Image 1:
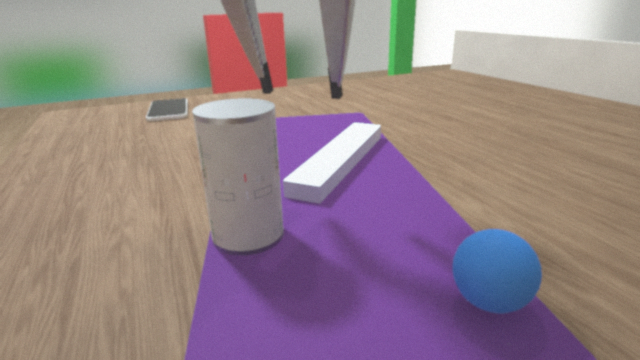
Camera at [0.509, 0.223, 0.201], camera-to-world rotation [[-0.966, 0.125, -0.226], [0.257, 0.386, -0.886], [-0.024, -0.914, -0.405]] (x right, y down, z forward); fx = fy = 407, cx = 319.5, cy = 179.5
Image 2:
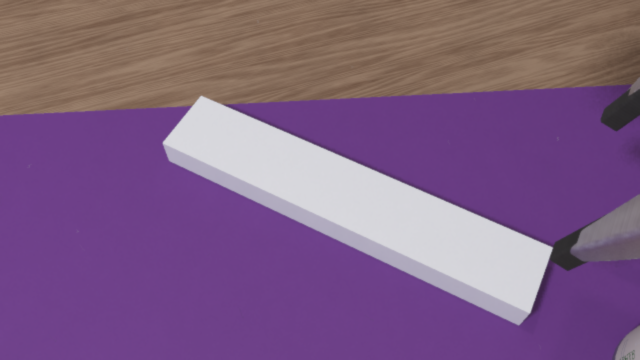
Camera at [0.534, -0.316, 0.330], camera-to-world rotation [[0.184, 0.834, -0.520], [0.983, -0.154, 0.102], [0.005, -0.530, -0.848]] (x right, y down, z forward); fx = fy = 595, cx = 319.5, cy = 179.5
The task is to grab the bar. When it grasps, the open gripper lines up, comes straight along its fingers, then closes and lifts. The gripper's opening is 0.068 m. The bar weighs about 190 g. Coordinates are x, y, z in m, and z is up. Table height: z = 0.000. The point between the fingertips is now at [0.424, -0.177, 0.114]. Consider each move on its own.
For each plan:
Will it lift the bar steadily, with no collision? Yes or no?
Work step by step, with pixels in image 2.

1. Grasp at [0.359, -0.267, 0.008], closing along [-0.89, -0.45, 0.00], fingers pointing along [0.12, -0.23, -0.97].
Open fingertips: [309, 171] and [377, 247]
Their height above the table: 0.008 m
Way in: a finger hits the bar at [398, 241].
Answer: No

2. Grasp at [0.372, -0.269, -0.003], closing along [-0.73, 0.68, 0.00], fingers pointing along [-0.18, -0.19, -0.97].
Open fingertips: [313, 278] and [369, 195]
Their height above the table: -0.003 m
Way in: a finger hits the bar at [391, 178].
Answer: No

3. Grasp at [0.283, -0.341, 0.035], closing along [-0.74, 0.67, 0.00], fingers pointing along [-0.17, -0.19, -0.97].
Open fingertips: [171, 141] and [236, 69]
Their height above the table: 0.035 m
Way in: clear.
Between the pads: nothing. They close 0.014 m short of it.
Answer: No
